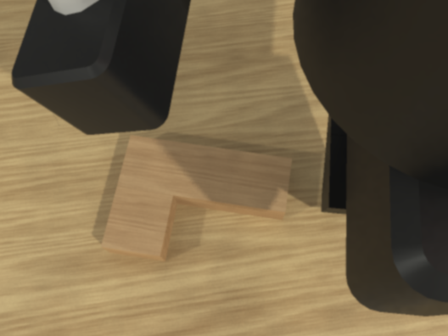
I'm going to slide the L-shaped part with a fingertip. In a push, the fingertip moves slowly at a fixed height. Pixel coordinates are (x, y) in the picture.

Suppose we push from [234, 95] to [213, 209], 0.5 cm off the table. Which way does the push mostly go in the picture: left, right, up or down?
down

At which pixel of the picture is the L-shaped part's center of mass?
[189, 189]

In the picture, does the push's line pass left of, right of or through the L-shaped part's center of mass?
Right of it

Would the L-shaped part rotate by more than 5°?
Yes
